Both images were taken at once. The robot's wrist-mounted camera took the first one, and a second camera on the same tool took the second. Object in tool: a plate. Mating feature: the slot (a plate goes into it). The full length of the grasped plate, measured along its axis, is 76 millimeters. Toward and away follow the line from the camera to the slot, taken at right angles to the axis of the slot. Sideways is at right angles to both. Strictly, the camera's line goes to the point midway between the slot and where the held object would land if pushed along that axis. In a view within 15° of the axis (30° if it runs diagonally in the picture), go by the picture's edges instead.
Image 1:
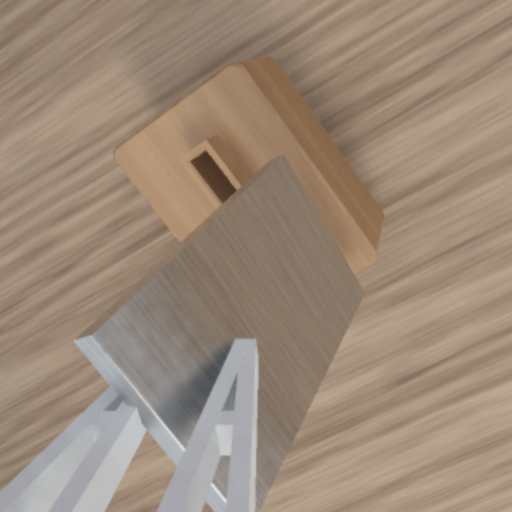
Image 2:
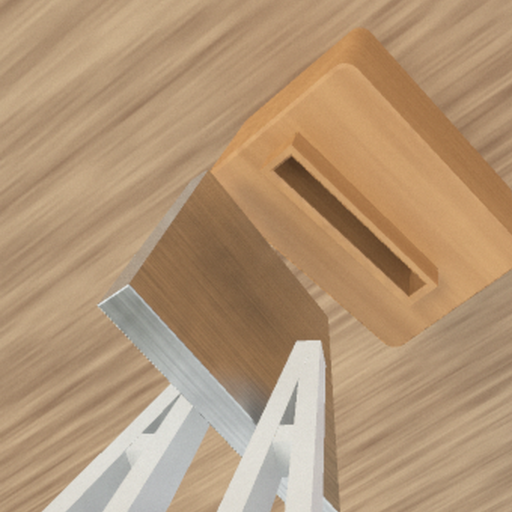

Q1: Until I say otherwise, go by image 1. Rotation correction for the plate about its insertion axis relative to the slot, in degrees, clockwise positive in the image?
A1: -8.5
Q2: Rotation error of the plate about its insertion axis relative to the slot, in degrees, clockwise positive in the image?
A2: +8.5
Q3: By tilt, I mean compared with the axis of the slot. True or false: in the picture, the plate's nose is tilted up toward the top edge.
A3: True
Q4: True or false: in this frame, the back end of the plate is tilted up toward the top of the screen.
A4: False
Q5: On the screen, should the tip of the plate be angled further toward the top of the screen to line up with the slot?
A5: No
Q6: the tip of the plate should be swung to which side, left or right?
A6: left
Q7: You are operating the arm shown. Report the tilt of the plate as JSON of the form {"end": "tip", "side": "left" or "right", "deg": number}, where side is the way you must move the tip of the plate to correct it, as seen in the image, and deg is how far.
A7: {"end": "tip", "side": "left", "deg": 11.7}
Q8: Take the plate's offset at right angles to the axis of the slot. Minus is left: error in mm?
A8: 23 mm
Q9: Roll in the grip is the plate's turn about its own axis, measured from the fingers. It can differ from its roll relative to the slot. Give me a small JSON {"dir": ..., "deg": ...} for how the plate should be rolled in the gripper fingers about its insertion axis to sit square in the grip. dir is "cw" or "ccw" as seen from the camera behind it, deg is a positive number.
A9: {"dir": "cw", "deg": 27.5}
